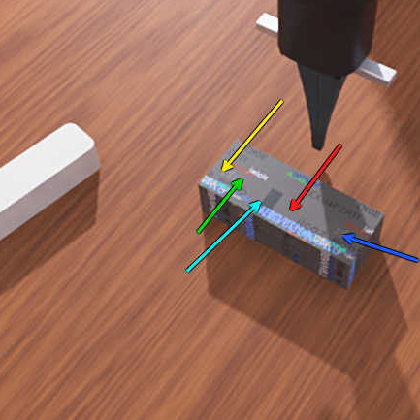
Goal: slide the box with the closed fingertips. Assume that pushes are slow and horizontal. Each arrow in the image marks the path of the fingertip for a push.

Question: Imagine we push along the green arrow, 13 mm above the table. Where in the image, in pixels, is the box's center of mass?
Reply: (290, 212)

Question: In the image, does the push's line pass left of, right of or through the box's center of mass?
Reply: Left of it

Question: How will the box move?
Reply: It slides, and turns clockwise by about 20° (seen from above).
